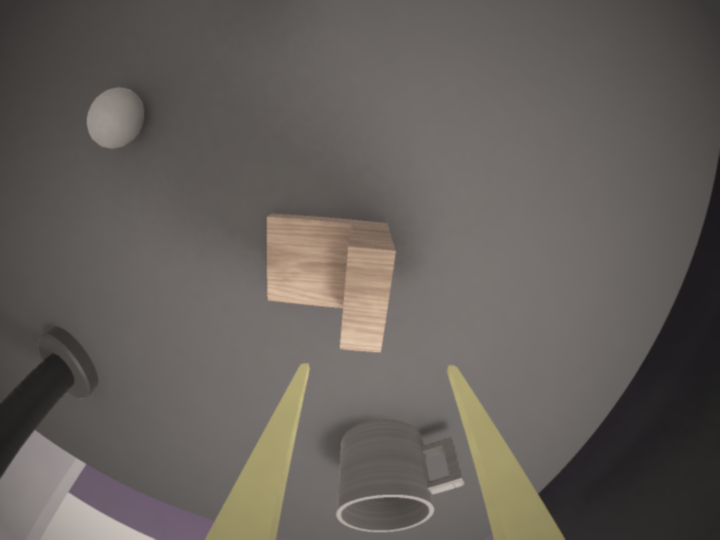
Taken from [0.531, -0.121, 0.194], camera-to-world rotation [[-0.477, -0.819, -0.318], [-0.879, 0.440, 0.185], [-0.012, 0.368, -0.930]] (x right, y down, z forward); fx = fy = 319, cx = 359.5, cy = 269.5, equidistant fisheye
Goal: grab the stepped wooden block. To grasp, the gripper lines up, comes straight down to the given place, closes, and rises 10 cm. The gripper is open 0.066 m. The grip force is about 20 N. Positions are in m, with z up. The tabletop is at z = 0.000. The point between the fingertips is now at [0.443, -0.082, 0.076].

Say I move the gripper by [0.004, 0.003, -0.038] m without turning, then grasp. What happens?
It's held firmly, and lifts cleanly.
